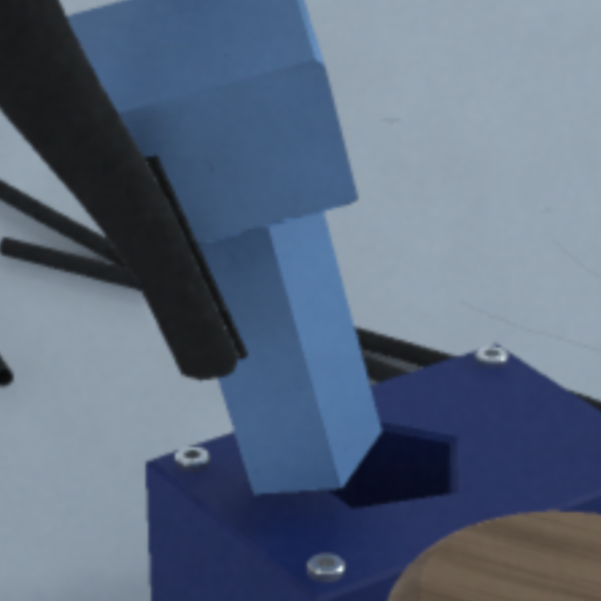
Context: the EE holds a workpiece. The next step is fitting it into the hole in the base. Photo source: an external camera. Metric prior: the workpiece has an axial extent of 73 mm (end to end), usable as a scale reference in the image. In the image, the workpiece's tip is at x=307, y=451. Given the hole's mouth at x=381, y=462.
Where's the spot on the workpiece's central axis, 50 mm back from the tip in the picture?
x=228, y=178
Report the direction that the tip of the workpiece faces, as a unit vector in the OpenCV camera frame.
[0.21, 0.72, 0.67]
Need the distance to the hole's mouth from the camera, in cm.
39.3 cm
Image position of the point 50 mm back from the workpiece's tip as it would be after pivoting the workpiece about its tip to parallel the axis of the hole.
x=308, y=151
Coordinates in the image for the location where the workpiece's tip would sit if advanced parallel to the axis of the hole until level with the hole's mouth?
x=307, y=487
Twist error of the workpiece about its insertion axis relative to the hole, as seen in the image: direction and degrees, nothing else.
clockwise 27°
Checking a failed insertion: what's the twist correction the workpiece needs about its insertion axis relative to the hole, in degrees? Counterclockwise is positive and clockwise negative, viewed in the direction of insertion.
27°
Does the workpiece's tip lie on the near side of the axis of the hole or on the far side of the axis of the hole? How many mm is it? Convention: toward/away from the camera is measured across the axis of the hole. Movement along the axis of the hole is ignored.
Near side, 7.9 mm
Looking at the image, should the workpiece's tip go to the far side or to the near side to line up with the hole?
Far side
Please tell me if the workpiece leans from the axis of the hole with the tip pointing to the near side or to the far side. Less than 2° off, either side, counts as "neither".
Far side
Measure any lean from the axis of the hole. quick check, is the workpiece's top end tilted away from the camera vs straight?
no
